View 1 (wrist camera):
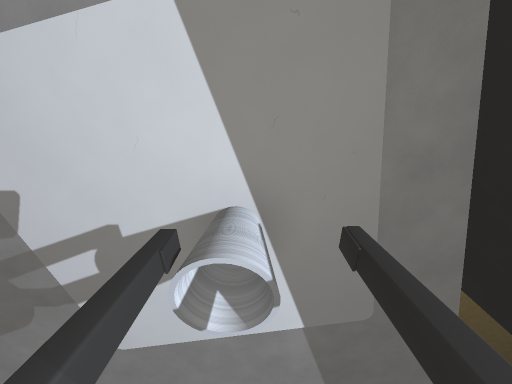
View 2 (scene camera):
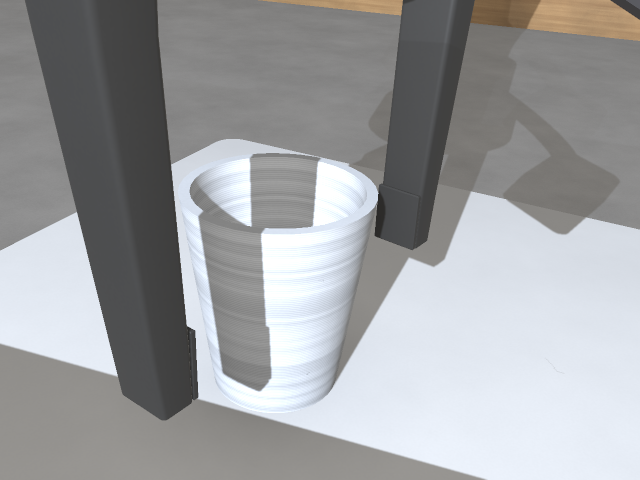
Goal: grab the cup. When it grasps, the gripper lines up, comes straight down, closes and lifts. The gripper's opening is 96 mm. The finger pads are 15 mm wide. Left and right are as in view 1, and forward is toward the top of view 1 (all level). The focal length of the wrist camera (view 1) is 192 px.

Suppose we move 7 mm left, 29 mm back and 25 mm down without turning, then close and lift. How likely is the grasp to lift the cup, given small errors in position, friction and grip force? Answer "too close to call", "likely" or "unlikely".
likely

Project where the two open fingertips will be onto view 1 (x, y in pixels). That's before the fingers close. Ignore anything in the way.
(187, 249) and (311, 248)

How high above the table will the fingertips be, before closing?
25 mm

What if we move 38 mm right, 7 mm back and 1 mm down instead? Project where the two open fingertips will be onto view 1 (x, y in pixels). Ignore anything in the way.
(242, 246) and (399, 244)

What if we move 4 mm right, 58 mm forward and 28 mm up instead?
(134, 153) and (415, 147)

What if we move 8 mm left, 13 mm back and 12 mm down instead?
(177, 243) and (318, 242)

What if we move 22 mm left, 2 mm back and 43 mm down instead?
(172, 207) and (291, 205)

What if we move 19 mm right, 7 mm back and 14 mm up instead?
(206, 266) and (383, 264)

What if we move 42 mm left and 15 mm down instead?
(125, 225) and (268, 222)
